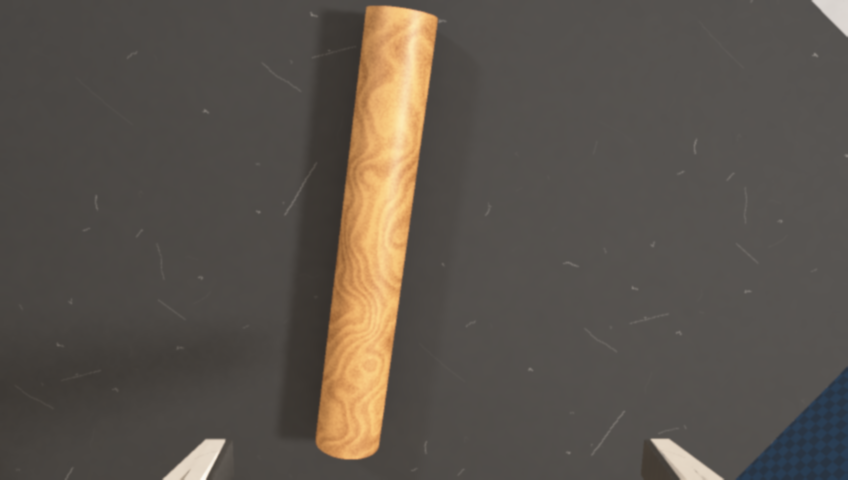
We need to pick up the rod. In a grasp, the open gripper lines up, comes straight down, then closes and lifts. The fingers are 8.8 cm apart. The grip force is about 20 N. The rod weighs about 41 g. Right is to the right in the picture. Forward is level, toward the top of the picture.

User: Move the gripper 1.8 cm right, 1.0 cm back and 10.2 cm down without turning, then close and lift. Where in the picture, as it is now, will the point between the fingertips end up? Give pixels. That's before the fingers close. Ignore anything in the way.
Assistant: [470, 335]

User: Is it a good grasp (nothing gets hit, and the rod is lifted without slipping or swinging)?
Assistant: No
